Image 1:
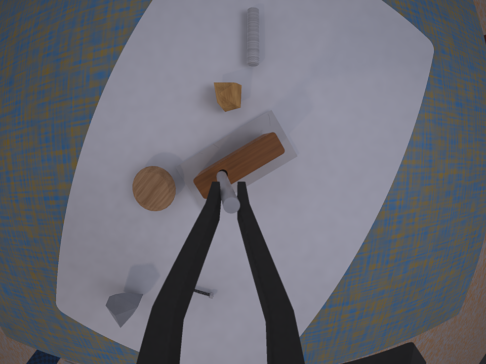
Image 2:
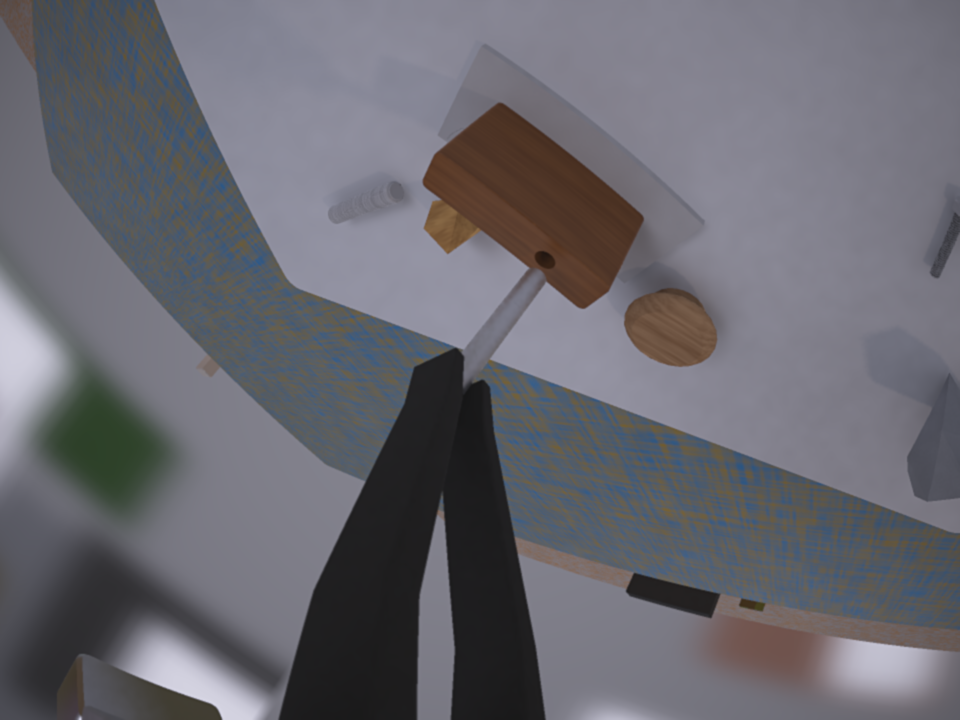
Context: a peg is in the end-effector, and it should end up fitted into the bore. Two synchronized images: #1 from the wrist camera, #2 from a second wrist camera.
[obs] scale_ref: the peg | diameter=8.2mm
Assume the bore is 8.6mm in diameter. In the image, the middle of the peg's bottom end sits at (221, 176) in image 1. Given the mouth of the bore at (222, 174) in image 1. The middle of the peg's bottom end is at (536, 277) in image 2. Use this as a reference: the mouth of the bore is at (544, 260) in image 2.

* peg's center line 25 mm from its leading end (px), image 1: (223, 182)
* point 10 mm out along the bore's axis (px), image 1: (222, 176)
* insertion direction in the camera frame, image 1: [-0.06, -0.17, 0.98]
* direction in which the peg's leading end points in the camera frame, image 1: [-0.15, -0.20, 0.97]
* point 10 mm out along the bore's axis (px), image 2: (533, 276)
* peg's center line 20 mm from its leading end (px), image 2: (510, 310)
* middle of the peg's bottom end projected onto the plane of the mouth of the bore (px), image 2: (546, 261)
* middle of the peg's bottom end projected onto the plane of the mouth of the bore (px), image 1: (221, 174)
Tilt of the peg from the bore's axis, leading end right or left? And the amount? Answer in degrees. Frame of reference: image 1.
5° left
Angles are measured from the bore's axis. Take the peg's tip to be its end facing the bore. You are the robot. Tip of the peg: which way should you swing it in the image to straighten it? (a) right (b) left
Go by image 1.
a
